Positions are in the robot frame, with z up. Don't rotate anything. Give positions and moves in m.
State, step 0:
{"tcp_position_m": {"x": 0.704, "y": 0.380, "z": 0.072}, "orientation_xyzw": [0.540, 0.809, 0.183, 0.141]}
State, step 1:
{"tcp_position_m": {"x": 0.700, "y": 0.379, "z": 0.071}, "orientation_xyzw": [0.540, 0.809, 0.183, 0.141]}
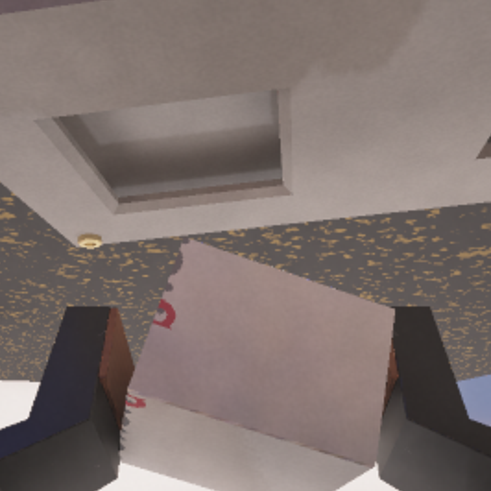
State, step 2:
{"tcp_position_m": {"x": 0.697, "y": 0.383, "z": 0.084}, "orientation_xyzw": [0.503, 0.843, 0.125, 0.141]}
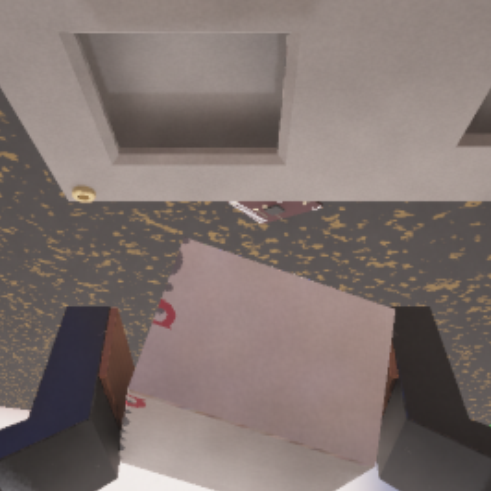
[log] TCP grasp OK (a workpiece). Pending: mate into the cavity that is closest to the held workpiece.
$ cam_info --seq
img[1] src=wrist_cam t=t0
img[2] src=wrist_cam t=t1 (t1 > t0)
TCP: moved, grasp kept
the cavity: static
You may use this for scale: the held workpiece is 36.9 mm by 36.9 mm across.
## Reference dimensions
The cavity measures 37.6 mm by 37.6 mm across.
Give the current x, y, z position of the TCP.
{"x": 0.697, "y": 0.383, "z": 0.084}
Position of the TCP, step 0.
{"x": 0.704, "y": 0.380, "z": 0.072}
